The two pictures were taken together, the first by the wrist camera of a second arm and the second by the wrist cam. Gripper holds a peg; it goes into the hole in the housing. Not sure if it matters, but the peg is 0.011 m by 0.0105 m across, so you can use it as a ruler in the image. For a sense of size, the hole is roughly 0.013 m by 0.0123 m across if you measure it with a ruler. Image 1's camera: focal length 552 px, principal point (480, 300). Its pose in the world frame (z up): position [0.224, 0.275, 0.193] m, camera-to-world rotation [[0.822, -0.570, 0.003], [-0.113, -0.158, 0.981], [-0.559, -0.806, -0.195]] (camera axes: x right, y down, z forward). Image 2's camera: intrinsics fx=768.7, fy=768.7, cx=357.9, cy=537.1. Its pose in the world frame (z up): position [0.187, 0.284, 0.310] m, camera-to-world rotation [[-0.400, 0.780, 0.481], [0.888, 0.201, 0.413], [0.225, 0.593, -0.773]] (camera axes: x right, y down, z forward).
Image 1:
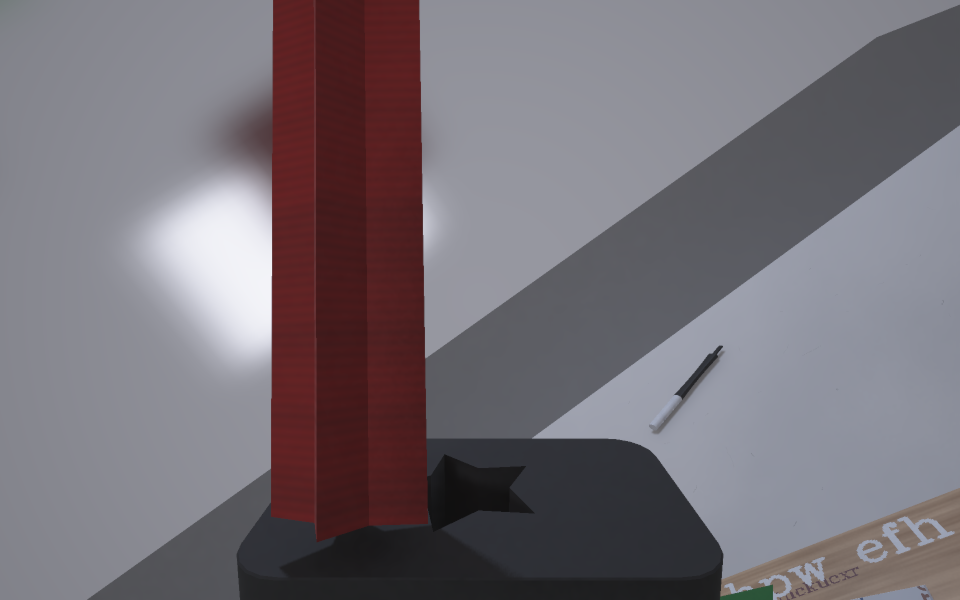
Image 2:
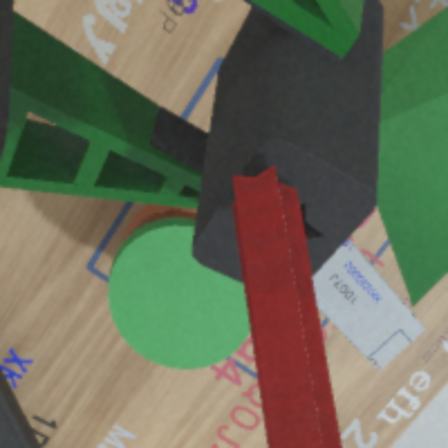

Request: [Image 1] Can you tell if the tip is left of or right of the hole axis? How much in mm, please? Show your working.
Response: Tip at (358, 511), hole at (464, 487)
Gap along the axis ≈ 2.6 mm
Pushed straight in, it lands at (359, 546)
Its miss has a component of 105.2 px left
Scale that way ≈ 13.18 px/mm
Offset = 105.2 / 13.18 = 8.0 mm
So: left, 8.0 mm
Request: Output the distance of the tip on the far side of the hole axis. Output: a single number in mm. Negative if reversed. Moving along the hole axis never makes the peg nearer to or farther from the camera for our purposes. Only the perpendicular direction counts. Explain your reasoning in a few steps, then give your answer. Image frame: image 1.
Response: Image 1: tip at (358, 511), hole at (464, 487)
Image 2: tip at (261, 190), hole at (286, 227)
Let g be the gap along the axis, d the offset away from image 1's camera, and s the offset to the right in image 1
s ≈ -8.0 mm
In image 1 it looks -1.5 mm out along the axis: 0.88 g + 0.47 d + 0.04 s = -1.5
In image 2 it looks -4.5 mm across the axis (right is positive): 0.95 d - 0.31 s = -4.5
Solving: g = 2.6 mm, d = -7.3 mm
So: -7.3
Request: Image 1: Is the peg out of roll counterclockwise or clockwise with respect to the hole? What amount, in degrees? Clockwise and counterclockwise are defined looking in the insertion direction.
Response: counterclockwise, 6 degrees
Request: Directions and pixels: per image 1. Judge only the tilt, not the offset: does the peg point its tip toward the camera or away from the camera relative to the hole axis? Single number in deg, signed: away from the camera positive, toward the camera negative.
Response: -13
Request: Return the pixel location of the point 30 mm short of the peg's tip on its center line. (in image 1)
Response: (355, 87)
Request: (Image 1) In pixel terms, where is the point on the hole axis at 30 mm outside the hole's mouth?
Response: (462, 115)
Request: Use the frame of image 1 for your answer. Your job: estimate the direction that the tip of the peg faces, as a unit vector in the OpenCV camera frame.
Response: [0.02, 1.00, -0.07]
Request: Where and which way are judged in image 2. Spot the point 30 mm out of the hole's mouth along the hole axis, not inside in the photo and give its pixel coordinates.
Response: (272, 373)
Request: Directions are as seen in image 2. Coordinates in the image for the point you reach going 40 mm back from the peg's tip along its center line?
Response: (298, 418)
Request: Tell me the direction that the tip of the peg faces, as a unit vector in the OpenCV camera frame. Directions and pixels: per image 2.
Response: [-0.17, -0.95, 0.26]
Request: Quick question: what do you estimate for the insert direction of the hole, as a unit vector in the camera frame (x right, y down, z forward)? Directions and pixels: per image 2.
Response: [0.04, -0.93, 0.37]
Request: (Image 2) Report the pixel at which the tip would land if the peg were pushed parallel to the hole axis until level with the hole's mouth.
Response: (262, 178)
